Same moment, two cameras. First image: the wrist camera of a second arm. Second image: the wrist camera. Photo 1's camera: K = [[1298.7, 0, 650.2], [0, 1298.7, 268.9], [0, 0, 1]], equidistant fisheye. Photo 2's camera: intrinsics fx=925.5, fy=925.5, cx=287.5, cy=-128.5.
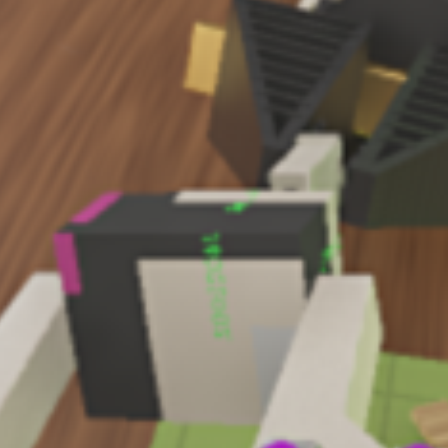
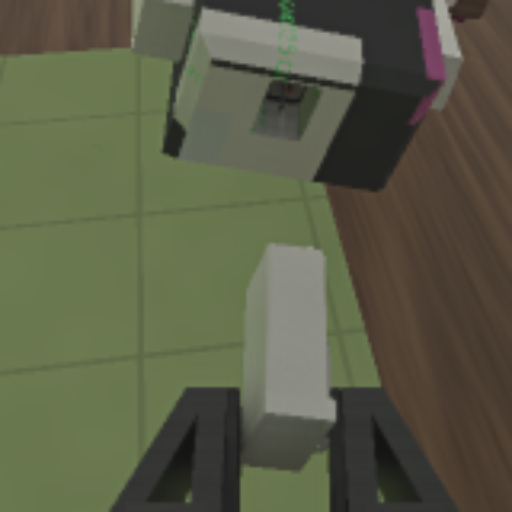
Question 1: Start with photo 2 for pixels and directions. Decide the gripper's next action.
It's lined up and straight, so slide it straight in.
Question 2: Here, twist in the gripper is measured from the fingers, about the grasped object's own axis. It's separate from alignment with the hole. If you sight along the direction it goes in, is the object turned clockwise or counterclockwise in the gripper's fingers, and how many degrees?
Clockwise, 15 degrees
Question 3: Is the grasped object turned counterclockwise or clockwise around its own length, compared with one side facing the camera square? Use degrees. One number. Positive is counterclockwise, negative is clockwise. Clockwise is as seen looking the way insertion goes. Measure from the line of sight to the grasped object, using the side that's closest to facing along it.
-15
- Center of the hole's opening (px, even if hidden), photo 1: (247, 254)
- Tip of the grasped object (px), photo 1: (292, 206)
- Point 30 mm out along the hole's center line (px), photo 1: (303, 191)
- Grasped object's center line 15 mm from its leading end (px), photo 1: (316, 178)
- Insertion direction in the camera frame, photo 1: [-0.02, 0.35, -0.93]
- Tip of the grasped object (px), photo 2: (284, 270)
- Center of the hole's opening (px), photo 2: (286, 111)
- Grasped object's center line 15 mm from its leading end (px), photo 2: (283, 405)
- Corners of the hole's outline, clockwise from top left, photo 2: (271, 78), (324, 88), (299, 142), (249, 133)
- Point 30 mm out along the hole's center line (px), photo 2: (285, 328)
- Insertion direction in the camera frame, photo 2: [0.00, -0.60, 0.80]
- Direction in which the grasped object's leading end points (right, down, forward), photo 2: [0.00, -0.60, 0.80]
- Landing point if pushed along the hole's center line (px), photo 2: (284, 112)
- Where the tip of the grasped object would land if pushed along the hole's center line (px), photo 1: (248, 256)
